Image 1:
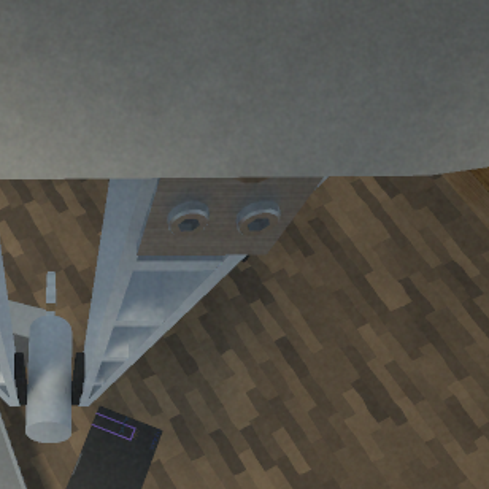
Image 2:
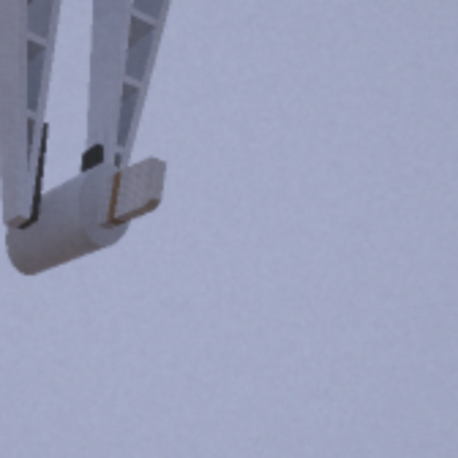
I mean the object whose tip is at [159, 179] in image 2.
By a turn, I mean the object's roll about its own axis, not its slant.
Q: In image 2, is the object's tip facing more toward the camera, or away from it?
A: Toward
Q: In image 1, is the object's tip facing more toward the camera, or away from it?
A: Away
